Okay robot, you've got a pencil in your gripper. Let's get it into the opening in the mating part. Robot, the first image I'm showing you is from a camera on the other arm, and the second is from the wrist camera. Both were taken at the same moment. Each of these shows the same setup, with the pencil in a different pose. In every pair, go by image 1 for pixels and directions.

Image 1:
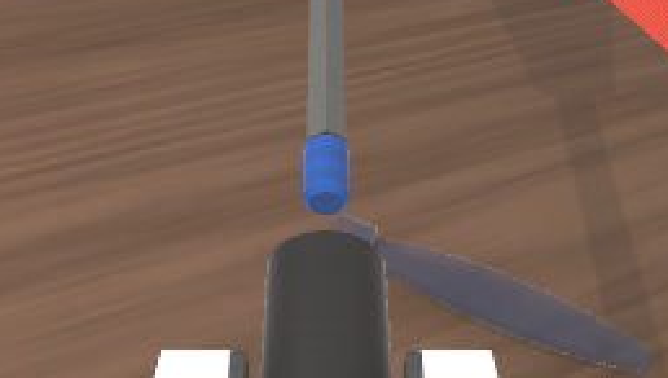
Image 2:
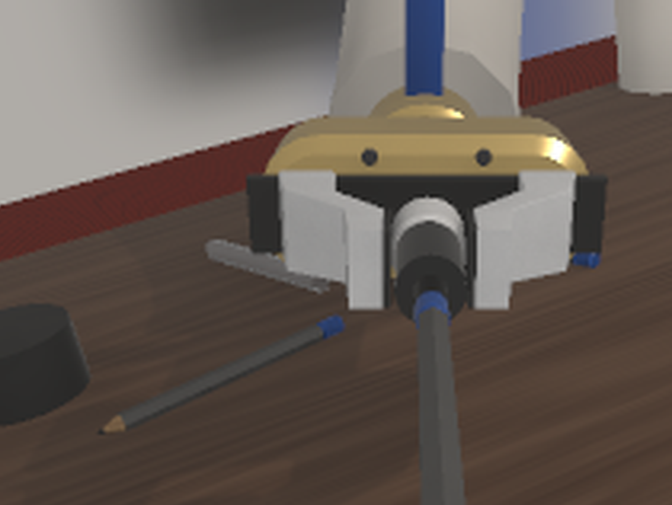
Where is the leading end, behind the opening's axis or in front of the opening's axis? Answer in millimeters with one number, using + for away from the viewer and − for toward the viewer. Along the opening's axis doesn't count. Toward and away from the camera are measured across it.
0
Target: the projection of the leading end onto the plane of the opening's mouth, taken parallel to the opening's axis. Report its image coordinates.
(326,268)

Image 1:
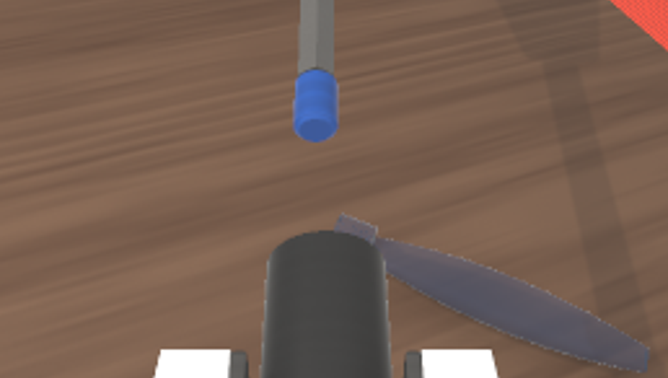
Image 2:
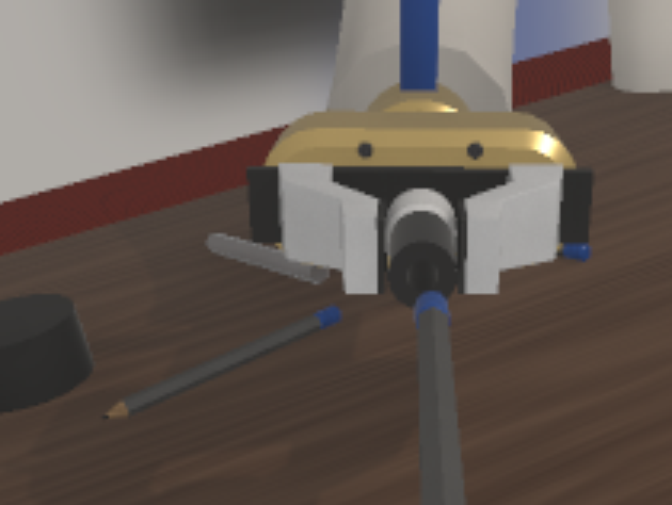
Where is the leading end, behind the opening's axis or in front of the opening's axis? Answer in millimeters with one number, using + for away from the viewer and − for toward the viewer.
-1
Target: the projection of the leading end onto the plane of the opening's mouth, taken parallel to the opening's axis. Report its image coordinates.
(313,265)

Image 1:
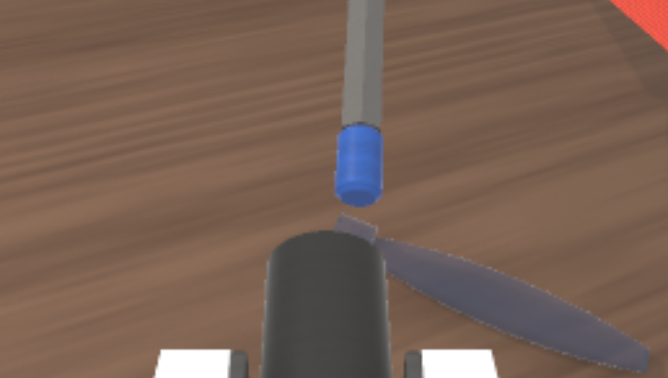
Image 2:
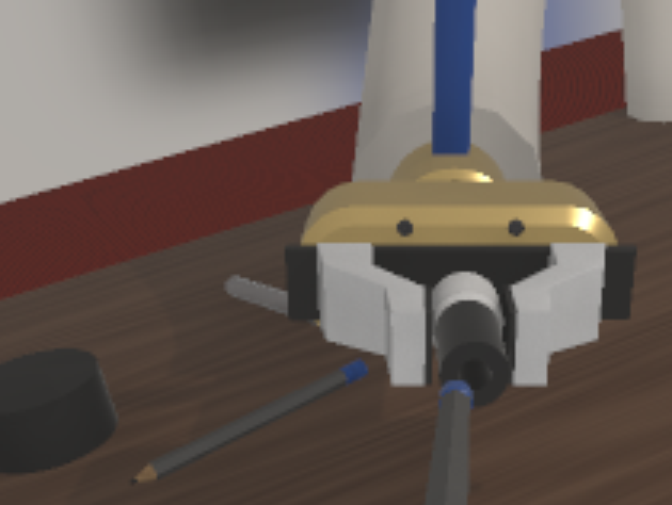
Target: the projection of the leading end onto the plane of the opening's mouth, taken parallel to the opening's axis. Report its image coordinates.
(360,268)
